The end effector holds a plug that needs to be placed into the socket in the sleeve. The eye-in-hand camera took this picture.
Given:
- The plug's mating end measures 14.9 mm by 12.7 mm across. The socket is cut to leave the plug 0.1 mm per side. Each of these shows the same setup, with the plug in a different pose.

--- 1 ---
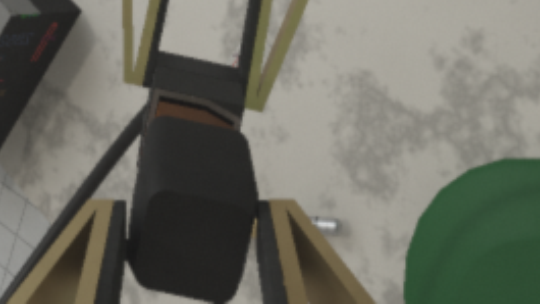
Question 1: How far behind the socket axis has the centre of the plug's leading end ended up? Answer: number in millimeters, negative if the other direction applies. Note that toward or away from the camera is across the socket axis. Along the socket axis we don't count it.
0
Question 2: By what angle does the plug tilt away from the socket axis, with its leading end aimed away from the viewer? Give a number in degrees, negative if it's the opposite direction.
0
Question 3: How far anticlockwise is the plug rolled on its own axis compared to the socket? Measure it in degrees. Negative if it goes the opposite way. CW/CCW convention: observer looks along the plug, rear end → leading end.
0
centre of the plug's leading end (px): (190, 142)

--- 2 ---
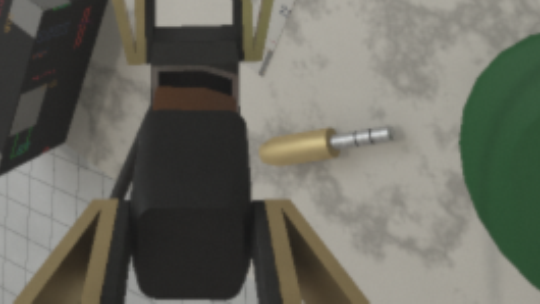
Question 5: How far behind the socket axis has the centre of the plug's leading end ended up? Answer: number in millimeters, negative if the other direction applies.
-2
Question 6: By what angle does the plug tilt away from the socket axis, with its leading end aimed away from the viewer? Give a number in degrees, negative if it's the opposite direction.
-5
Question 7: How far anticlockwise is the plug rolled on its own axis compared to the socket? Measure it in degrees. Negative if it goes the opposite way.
-1
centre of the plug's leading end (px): (195, 118)

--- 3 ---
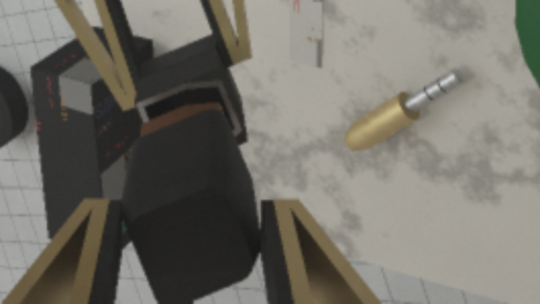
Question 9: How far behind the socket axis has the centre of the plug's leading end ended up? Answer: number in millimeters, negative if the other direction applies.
0
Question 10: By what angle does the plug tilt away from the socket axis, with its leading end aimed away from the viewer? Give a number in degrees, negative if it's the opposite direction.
0
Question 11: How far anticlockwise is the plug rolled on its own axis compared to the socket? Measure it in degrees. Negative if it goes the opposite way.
0
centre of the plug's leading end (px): (191, 139)

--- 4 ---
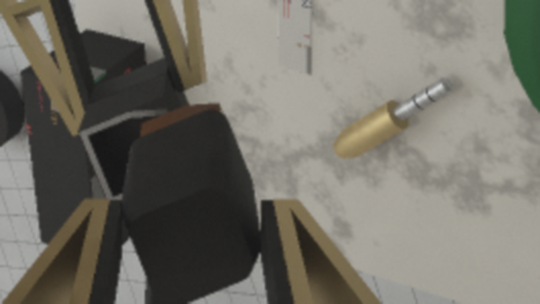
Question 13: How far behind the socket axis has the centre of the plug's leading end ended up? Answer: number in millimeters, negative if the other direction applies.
-6
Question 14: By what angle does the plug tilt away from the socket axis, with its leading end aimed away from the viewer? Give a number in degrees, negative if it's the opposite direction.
1
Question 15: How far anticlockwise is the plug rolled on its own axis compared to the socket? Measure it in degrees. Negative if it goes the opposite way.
-1
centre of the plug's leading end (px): (191, 139)

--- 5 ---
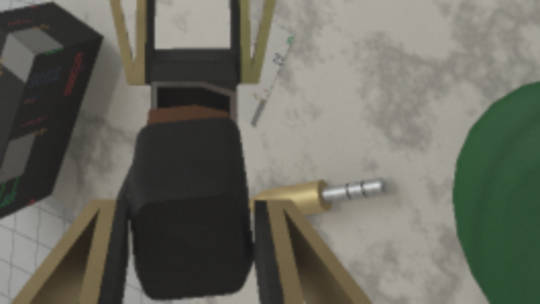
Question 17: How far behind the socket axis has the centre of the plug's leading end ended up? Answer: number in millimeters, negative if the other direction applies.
-2
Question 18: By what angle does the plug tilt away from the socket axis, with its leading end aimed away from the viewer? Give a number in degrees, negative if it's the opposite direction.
-2
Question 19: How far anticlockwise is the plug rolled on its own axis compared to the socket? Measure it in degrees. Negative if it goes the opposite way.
5
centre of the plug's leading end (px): (191, 139)
